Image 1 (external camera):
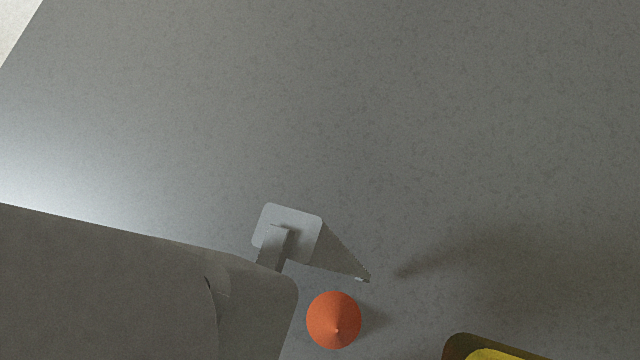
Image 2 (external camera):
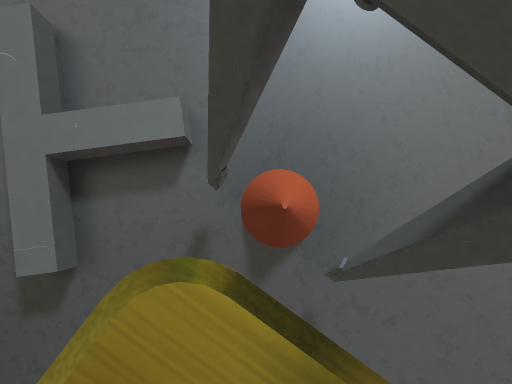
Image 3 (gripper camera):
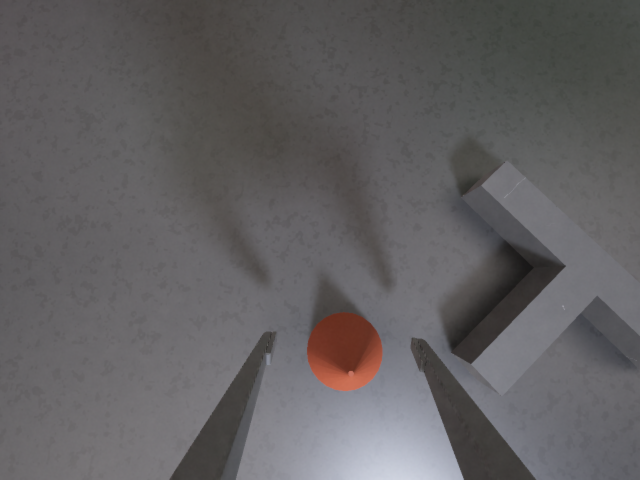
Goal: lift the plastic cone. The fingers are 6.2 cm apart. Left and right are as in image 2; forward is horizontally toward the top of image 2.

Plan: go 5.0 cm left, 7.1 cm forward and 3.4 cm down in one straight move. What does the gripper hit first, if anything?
The plastic cone
